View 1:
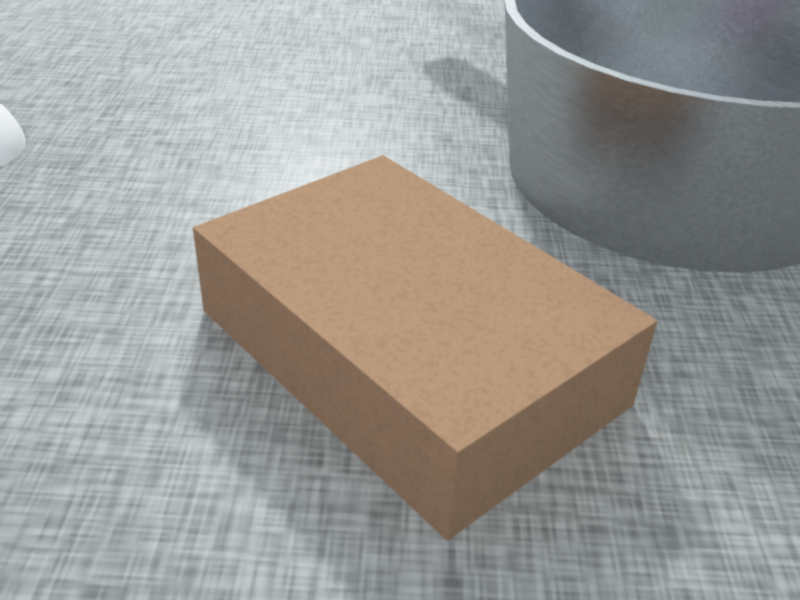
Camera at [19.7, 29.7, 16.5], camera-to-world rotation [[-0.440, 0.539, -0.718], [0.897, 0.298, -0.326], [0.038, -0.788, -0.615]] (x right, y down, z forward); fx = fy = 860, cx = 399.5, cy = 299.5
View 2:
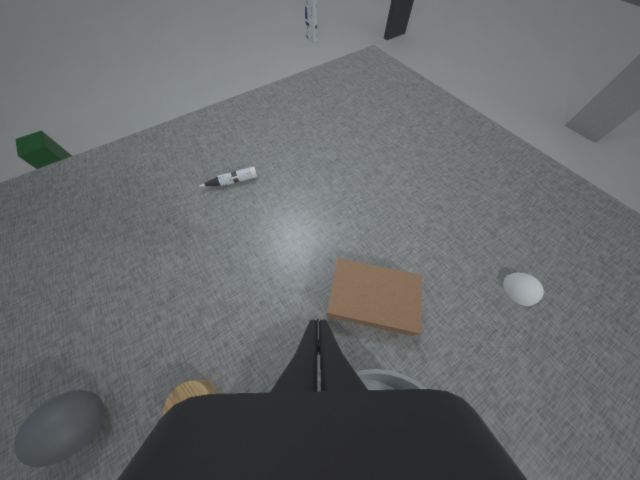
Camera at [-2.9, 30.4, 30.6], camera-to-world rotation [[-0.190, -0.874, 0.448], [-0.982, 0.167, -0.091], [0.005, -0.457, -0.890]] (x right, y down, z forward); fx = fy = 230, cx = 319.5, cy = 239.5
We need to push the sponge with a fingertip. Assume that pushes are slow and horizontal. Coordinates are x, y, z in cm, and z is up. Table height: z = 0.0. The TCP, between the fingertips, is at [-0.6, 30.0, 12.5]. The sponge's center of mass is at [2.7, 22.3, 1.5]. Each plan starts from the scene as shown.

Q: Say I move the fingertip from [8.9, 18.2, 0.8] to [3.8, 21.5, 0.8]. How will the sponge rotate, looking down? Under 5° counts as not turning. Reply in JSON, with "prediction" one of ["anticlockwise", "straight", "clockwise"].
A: {"prediction": "straight"}

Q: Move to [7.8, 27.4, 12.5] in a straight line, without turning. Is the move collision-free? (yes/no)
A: yes

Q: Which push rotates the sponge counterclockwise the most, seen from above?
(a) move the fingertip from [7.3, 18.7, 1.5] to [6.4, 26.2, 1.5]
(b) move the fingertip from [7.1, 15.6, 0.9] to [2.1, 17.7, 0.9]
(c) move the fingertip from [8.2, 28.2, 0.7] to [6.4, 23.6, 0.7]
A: (a)

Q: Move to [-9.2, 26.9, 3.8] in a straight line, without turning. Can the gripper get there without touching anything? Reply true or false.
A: true
